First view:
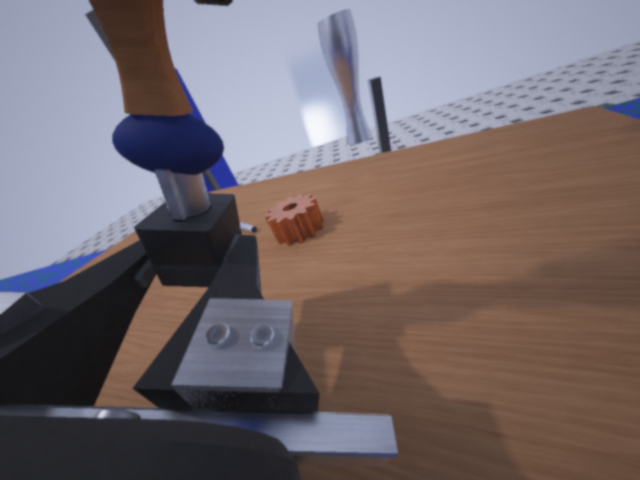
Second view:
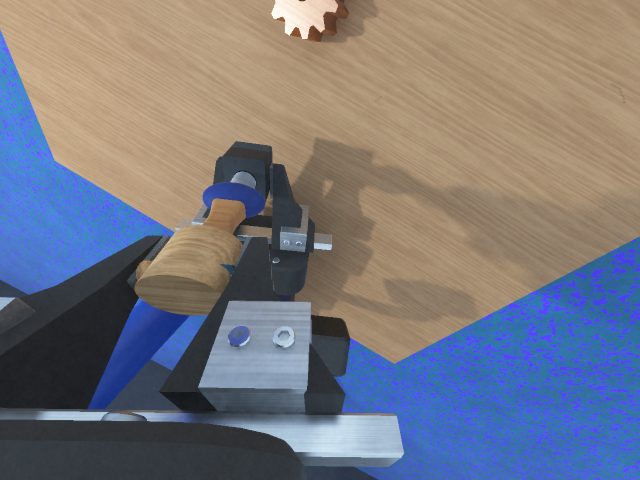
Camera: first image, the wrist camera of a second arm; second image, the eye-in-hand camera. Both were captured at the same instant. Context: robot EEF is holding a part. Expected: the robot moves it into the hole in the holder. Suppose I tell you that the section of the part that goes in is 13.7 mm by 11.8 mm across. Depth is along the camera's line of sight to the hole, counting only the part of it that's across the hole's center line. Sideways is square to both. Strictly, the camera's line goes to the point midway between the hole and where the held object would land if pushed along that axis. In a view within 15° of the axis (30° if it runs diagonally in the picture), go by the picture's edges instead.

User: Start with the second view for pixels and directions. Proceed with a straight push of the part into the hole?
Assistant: Yes. It's lined up and straight, so slide it straight in.
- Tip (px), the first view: (190, 208)
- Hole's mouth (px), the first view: (190, 209)
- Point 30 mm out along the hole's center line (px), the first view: (156, 100)
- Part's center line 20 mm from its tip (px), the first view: (170, 142)
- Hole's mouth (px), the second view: (244, 181)
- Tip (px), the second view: (244, 181)
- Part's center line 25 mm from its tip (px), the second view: (230, 207)
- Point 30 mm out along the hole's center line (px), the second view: (227, 212)
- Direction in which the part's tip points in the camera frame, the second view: [0.01, -0.64, 0.77]
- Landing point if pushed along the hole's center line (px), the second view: (245, 181)
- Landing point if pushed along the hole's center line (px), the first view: (190, 209)
